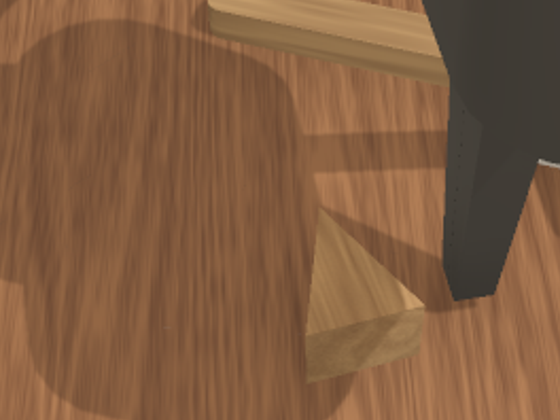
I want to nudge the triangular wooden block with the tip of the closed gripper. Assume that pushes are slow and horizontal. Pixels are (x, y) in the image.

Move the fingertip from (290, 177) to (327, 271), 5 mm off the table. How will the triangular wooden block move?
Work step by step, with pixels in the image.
In the image, it goes mostly down.
The center of mass is at (348, 306). Projected to the push's height, it's at (348, 320).
The push's line passes through the center of mass.
Pushing down, through the center of mass, slides it with almost no turn.
Answer: It slides along with almost no turn.
